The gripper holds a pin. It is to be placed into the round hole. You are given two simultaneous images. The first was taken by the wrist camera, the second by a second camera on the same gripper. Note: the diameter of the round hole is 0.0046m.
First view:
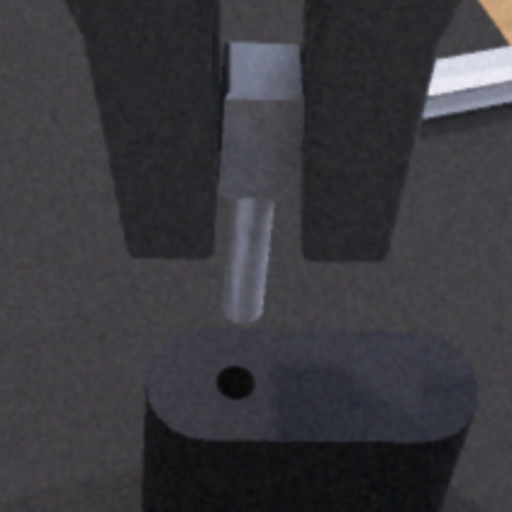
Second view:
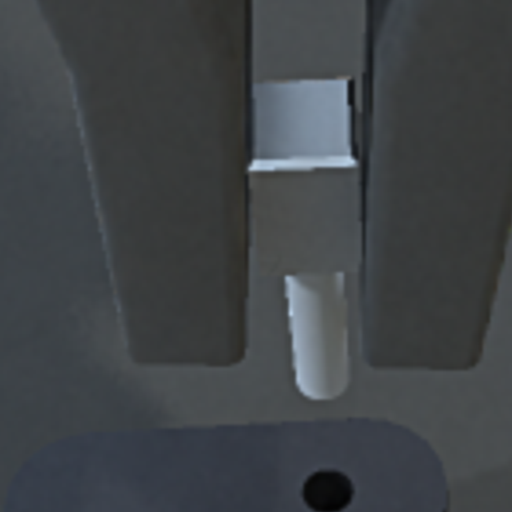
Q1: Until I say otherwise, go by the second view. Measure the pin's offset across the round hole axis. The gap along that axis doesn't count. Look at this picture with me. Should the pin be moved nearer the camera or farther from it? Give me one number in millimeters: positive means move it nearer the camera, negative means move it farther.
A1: +0.7 mm
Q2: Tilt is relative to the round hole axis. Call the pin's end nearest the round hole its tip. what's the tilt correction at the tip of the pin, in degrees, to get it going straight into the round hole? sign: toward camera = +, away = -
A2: +5°
